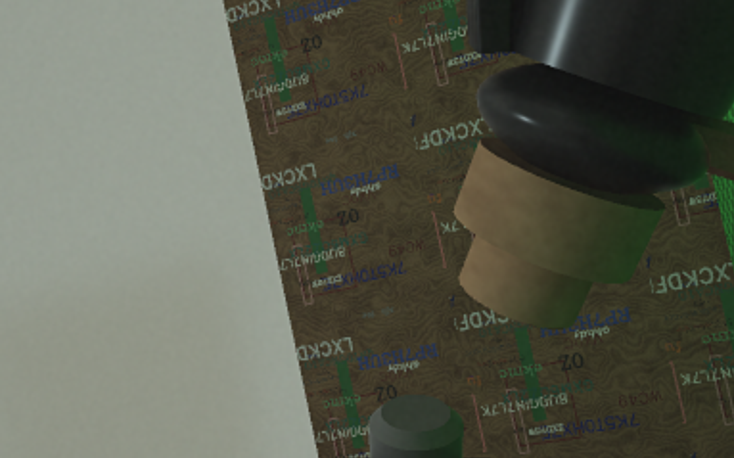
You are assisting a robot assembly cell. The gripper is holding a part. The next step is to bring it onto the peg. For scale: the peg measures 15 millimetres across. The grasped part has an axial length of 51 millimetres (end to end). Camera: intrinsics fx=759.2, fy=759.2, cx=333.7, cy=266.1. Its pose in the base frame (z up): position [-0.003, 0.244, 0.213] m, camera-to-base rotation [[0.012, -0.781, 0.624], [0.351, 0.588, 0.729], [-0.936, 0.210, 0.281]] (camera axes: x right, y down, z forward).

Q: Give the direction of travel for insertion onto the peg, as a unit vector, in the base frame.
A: [-0.50, 0.83, 0.25]
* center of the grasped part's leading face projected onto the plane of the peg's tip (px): (512, 380)
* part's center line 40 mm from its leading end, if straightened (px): (527, 43)

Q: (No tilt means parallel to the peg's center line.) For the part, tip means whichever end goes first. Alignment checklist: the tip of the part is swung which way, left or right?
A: left
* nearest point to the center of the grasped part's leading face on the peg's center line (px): (415, 327)
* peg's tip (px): (415, 412)
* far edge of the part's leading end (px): (512, 278)
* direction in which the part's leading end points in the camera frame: [-0.29, 0.89, 0.36]

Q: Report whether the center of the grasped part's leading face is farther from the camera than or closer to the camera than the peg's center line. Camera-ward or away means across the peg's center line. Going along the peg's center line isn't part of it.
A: farther

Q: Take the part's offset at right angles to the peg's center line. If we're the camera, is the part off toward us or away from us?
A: away from us
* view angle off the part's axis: 71°

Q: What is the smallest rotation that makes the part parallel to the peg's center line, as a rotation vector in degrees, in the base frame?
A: [-17, -9, -3]

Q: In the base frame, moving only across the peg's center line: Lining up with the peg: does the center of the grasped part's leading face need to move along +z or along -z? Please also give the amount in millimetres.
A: +z, 15 mm
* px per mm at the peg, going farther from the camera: 3.4
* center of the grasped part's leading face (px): (515, 299)
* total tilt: 19°
